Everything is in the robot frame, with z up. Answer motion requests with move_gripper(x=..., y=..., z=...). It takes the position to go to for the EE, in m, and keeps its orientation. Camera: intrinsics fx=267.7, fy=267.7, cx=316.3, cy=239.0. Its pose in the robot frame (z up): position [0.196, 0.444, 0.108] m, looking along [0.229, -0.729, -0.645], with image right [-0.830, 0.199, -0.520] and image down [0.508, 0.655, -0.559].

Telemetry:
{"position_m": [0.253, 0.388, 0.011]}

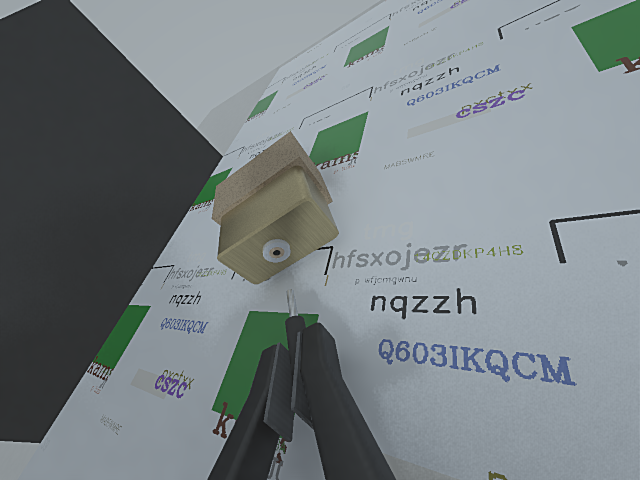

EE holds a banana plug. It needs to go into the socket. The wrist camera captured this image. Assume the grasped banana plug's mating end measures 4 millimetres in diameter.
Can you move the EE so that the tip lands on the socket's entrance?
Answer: move_gripper(x=0.252, y=0.367, z=0.020)
